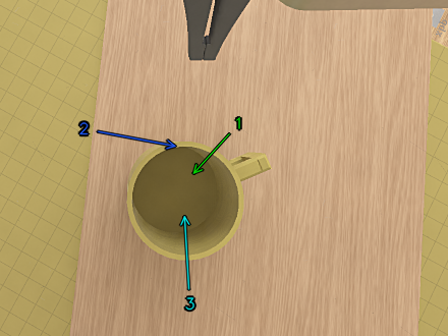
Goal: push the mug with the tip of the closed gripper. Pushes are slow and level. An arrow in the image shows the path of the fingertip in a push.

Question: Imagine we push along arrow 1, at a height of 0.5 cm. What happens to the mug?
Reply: It slides along with almost no turn.
